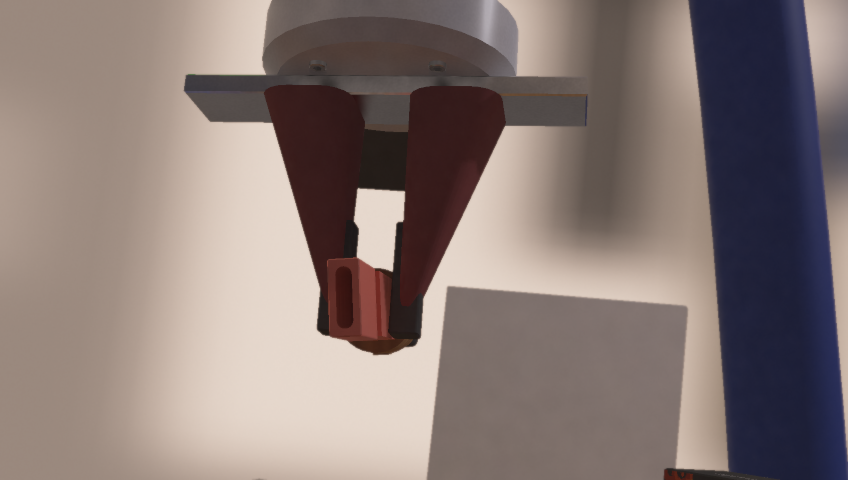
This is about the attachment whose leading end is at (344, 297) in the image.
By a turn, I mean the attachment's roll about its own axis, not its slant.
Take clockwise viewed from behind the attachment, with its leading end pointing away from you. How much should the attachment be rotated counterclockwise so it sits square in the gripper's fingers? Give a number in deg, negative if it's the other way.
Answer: 5
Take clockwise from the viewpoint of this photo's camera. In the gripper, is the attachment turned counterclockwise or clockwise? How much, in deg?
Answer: 5 degrees counterclockwise
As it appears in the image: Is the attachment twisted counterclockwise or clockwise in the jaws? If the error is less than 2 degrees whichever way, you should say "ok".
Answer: Counterclockwise
